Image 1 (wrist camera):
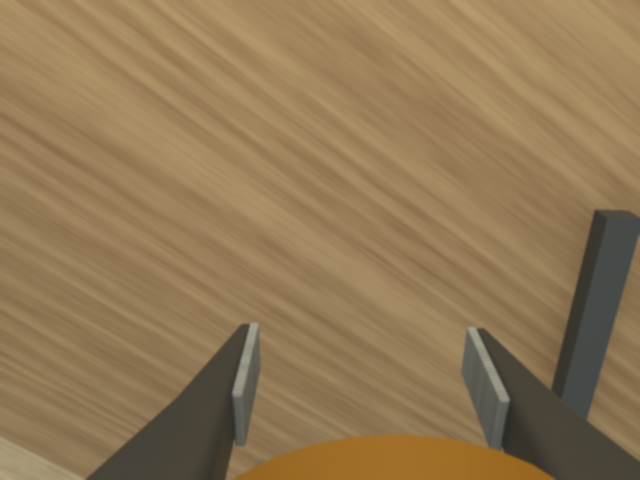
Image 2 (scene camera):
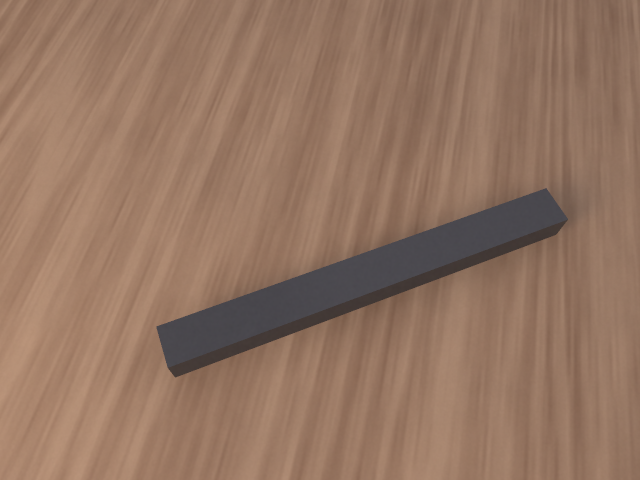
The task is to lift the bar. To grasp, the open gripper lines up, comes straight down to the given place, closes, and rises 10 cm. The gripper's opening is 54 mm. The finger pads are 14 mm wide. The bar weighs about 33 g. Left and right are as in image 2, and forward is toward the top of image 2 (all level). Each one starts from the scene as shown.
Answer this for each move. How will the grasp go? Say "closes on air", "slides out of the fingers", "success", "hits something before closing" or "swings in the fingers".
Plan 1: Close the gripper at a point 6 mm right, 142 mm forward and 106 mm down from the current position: closes on air
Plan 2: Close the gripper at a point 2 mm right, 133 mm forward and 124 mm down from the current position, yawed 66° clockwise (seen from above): hits something before closing
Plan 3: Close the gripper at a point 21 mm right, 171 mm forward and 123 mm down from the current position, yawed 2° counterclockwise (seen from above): hits something before closing
